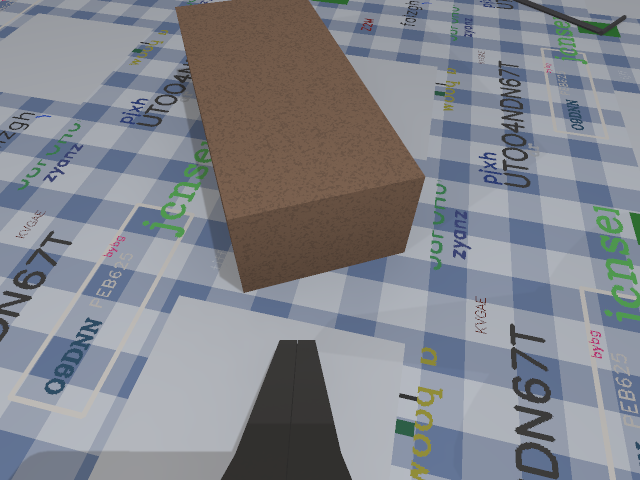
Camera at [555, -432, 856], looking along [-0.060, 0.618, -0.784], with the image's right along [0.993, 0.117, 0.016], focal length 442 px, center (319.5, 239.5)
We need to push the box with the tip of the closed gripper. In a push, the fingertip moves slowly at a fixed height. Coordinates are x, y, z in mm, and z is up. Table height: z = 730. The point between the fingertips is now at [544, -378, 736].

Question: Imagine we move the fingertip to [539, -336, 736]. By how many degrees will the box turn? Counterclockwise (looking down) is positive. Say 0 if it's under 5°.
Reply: 0

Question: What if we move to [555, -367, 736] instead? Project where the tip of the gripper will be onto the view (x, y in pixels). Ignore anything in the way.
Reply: [337, 321]

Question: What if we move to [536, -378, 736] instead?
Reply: [271, 345]
